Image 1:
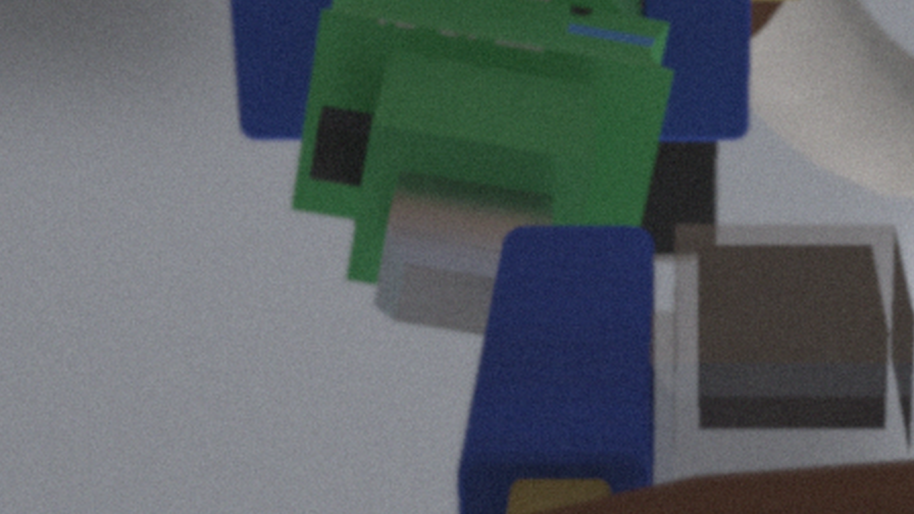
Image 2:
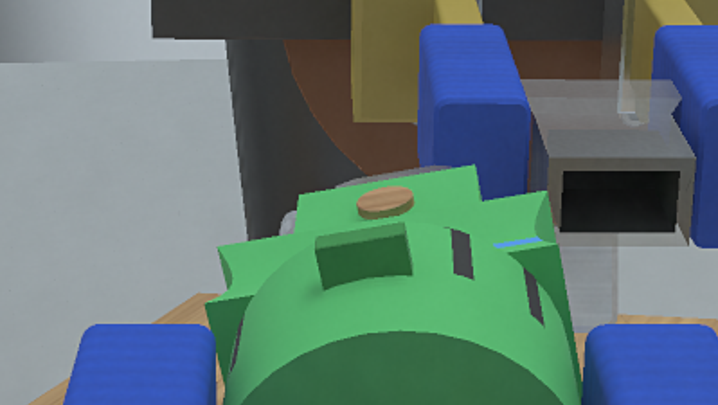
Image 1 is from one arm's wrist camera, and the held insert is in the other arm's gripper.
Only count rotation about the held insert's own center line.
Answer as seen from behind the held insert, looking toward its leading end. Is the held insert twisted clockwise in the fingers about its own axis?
No
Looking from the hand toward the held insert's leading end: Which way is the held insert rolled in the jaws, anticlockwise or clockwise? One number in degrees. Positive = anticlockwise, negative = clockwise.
12
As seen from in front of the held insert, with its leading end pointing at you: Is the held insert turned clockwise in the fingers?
Yes
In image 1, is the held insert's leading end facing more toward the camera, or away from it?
Toward
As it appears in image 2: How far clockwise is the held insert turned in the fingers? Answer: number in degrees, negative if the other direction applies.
-12
